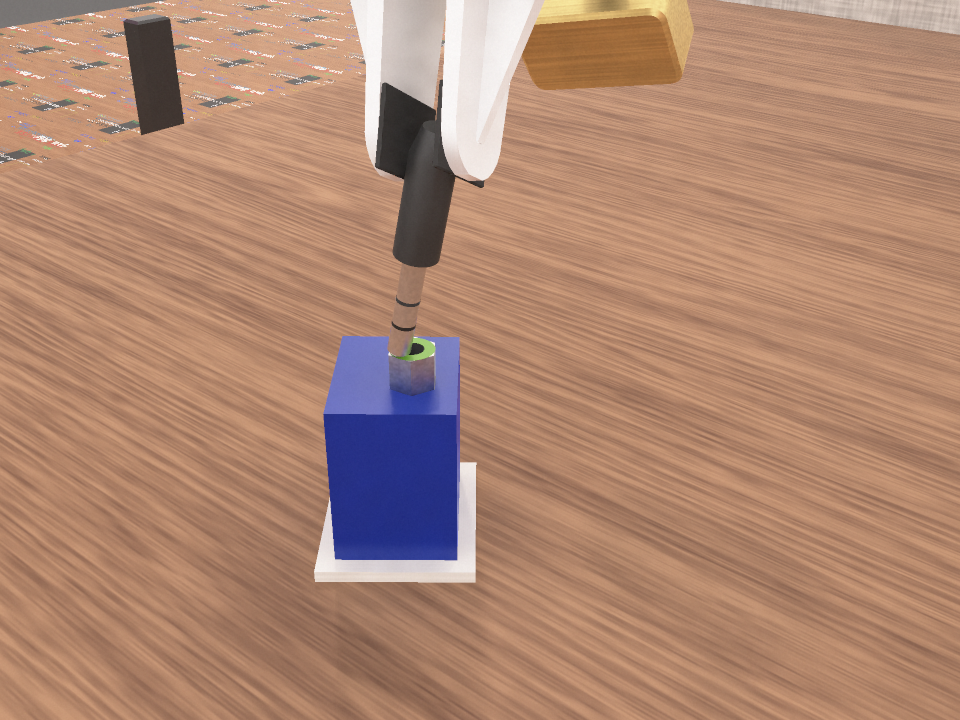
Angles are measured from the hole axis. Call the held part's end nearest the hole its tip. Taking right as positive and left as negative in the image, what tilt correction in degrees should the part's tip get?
10°
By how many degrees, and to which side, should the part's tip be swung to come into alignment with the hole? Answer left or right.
10 degrees, right
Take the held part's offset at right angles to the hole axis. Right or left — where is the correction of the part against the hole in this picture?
Right
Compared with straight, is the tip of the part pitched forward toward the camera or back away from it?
The tip is pitched back away from the camera.
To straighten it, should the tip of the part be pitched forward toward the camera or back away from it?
The tip should be pitched forward toward the camera.
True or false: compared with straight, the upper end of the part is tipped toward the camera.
True
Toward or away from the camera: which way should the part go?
Away from the camera
